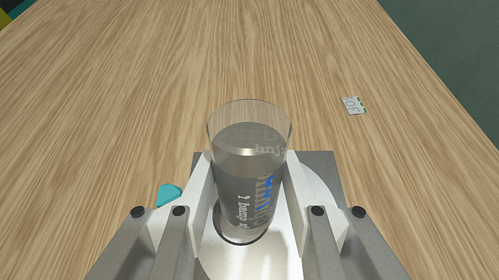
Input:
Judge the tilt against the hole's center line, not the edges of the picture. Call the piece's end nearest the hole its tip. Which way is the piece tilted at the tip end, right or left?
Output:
Left
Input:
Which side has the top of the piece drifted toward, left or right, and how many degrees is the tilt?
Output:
Right, 2°
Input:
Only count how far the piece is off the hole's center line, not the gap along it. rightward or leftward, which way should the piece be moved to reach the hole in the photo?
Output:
leftward
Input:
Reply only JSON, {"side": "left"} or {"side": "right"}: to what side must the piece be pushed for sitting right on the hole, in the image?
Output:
{"side": "left"}
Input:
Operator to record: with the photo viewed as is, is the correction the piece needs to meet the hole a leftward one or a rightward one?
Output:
Leftward
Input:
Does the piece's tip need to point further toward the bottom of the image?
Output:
No
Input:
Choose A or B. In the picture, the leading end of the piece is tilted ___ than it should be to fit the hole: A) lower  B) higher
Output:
A
